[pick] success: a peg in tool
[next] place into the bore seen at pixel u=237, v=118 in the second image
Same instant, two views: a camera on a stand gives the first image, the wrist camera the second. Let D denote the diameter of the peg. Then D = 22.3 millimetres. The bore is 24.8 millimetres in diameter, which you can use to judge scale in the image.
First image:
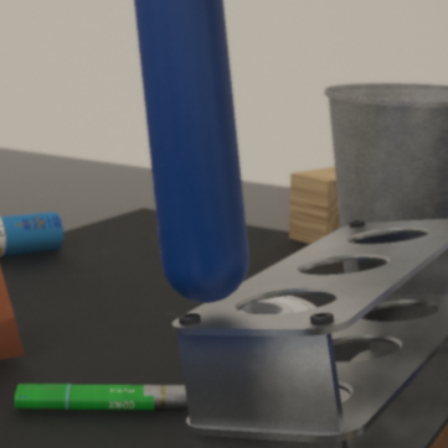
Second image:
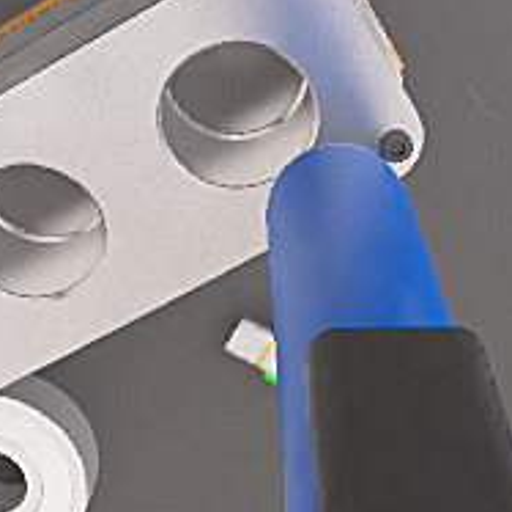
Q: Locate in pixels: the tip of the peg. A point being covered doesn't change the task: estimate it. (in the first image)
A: [209, 300]
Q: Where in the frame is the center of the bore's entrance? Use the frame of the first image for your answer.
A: [286, 300]
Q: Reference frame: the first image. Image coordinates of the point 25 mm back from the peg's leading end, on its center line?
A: [199, 203]
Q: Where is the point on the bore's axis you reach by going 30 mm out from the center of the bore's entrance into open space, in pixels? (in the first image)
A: [269, 182]
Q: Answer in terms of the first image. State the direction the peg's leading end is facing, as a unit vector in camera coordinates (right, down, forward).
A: [0.10, 0.99, 0.05]
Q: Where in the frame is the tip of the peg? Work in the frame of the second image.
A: [332, 190]
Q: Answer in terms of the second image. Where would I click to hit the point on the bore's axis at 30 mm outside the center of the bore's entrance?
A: [241, 195]
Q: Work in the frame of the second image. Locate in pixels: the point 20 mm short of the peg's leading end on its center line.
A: [342, 237]
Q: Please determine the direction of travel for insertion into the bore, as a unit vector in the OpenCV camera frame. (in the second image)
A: [-0.02, -0.31, 0.95]
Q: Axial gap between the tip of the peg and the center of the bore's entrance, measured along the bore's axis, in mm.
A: 2.1 mm
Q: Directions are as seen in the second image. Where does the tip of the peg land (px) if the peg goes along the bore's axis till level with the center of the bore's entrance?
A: [331, 185]
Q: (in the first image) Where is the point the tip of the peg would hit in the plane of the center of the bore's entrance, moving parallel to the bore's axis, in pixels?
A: [210, 308]
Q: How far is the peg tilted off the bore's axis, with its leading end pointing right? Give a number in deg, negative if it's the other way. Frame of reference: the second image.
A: 0
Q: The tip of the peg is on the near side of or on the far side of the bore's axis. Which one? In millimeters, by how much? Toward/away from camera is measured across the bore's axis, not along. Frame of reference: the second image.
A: Far side, 13.7 mm
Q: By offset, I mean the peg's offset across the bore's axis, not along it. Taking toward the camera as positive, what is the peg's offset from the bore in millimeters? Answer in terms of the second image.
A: -13.7 mm
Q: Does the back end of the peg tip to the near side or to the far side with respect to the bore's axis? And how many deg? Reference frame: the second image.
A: Near side, 3°
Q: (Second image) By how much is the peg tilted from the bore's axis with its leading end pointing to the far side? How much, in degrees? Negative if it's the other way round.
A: 3
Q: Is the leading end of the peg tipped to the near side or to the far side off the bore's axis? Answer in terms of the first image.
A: Far side
